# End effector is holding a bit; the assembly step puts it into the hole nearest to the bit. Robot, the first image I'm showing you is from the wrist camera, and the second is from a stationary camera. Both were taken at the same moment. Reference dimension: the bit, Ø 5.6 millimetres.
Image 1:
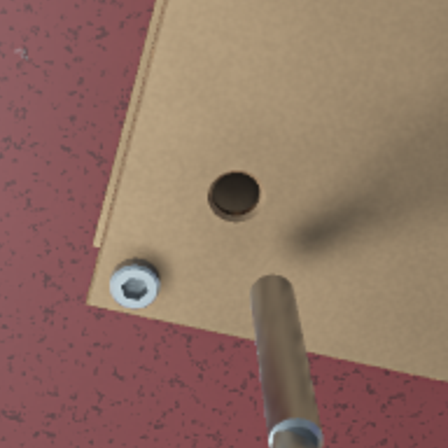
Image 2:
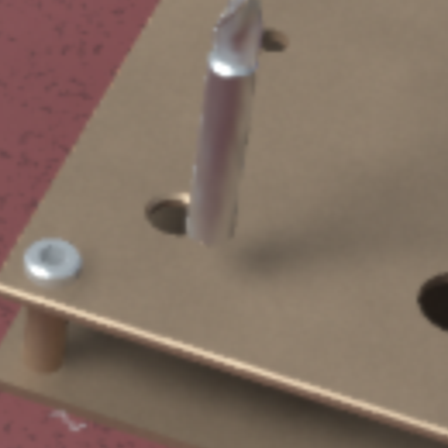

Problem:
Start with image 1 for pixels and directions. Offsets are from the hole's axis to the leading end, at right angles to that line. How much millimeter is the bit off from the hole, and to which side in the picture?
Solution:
2.6 mm to the right

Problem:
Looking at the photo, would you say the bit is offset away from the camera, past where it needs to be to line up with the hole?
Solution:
Yes

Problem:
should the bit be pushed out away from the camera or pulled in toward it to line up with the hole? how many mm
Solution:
pulled in toward the camera, 10.1 mm
